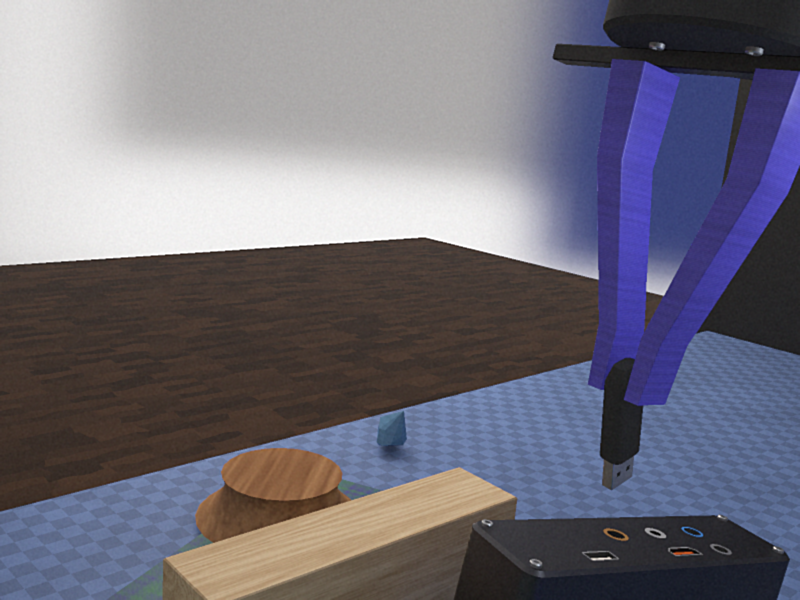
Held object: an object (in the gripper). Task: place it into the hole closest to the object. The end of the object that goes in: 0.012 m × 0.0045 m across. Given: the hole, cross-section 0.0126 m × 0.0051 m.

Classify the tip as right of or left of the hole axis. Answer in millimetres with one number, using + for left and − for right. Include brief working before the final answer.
Tip at (617, 481), hole at (600, 555)
Gap along the axis ≈ 29.2 mm
Pushed straight in, it lands at (596, 555)
Its miss has a component of 4.2 px left
Scale that way ≈ 2.87 px/mm
Offset = 4.2 / 2.87 = 1.5 mm
=> 1.5
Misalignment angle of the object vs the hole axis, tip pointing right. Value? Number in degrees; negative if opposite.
8
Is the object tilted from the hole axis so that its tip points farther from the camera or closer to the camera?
farther
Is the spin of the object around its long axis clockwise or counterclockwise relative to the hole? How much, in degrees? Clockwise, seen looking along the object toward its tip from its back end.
counterclockwise, 11°
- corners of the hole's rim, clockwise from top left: (583, 553), (608, 551), (617, 558), (592, 560)
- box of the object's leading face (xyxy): [601, 471, 632, 491]
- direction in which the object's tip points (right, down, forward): [0.04, 0.90, 0.43]
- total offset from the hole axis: 1.9 mm
